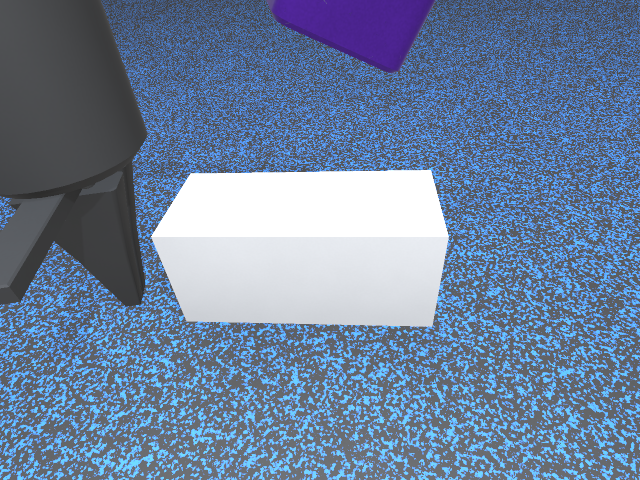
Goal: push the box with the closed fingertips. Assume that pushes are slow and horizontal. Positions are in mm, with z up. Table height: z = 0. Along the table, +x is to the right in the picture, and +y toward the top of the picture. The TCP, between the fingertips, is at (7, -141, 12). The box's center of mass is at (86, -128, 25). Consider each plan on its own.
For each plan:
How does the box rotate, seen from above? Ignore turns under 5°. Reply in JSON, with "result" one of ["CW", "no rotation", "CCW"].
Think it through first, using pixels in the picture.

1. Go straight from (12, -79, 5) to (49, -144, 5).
Center of mass: (306, 247)
Path: (184, 223) to (228, 306)
Looking along the push, its line passes 40 mm right of the center of mass.
Pushing on the right turns it counterclockwise.
Answer: {"result": "CCW"}

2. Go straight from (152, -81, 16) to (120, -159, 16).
Center of mass: (306, 247)
Path: (430, 198) to (392, 310)
Looking along the push, its line passes 44 mm left of the center of mass.
Pushing on the left turns it clockwise.
Answer: {"result": "CW"}
